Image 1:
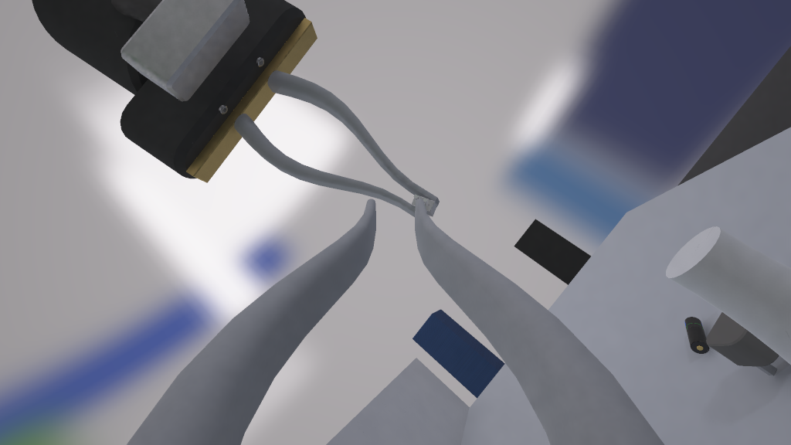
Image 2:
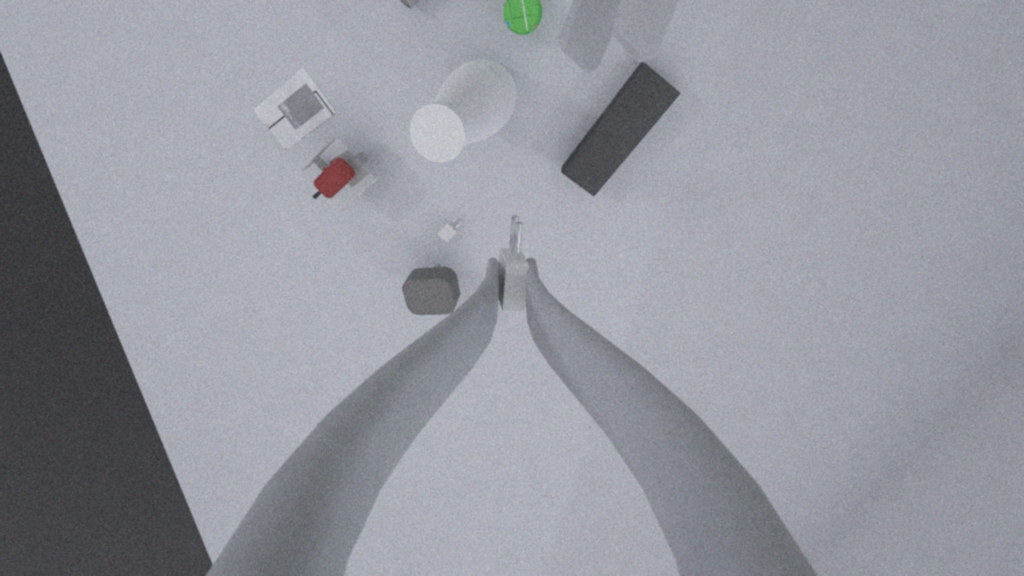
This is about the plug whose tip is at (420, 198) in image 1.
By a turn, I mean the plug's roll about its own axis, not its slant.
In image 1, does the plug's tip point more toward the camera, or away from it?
toward
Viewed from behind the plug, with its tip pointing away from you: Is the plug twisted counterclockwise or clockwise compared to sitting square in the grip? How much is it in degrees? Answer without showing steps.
clockwise, 10°
